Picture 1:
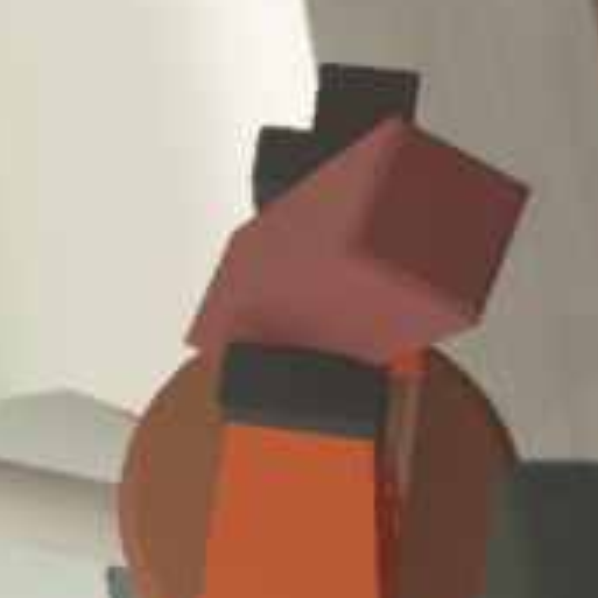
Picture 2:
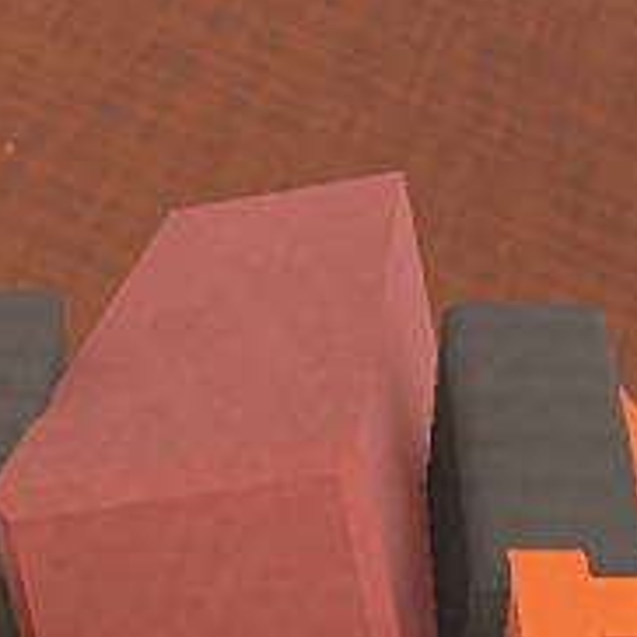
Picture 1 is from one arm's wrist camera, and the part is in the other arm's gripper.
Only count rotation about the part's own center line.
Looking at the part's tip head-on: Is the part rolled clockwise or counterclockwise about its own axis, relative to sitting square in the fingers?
Clockwise
